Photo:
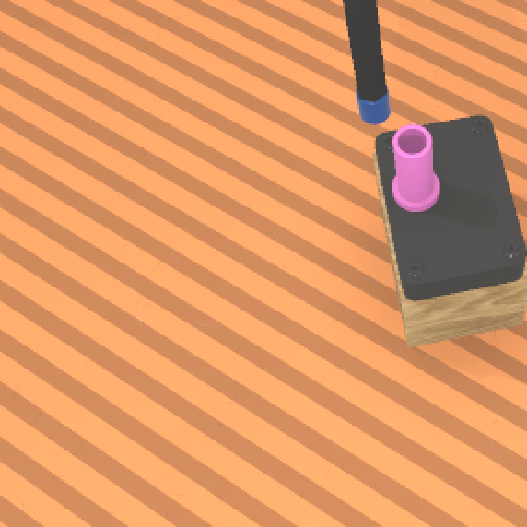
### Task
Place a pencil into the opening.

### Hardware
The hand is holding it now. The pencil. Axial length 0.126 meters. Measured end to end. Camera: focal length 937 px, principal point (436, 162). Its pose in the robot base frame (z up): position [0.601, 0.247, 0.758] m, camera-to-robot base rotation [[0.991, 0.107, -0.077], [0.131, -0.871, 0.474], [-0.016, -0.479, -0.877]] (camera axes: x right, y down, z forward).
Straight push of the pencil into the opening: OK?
Not yet. Shift the pencil 10.4 mm right and 12.4 mm to the far side. Then slide it straight in.

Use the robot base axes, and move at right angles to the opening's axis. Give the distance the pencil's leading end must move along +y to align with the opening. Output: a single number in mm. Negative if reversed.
14.5

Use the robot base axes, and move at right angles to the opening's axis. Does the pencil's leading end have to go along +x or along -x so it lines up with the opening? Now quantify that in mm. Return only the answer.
+x, 7.1 mm

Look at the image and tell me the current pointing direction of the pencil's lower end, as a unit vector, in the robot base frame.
[0.00, 0.00, -1.00]

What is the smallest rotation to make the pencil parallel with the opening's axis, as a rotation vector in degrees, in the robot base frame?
[0, 0, 0]
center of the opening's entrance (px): (412, 140)
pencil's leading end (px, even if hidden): (375, 113)
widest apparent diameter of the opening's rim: 29 px
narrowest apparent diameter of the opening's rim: 25 px
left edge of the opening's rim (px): (398, 142)
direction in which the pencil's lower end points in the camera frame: [0.02, 0.48, 0.88]
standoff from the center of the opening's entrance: 39.2 mm
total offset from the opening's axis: 16.2 mm
